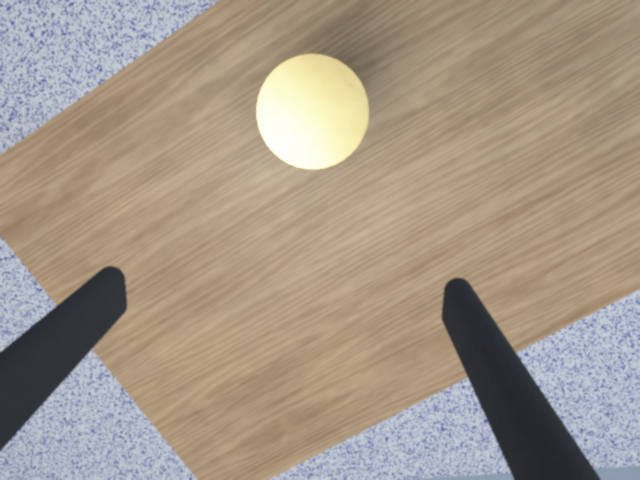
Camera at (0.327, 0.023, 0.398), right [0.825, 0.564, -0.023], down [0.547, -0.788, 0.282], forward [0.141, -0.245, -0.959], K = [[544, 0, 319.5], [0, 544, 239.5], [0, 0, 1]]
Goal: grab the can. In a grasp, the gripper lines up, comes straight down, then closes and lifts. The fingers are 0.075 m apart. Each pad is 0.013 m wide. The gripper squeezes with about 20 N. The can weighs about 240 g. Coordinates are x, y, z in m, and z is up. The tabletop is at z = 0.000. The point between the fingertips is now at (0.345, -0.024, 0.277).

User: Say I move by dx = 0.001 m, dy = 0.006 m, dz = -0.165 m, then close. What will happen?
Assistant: It slips out as the fingers close.

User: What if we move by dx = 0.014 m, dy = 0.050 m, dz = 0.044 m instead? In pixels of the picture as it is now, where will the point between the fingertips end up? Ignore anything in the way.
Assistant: (529, 195)

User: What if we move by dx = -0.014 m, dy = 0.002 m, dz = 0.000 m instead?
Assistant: (241, 256)
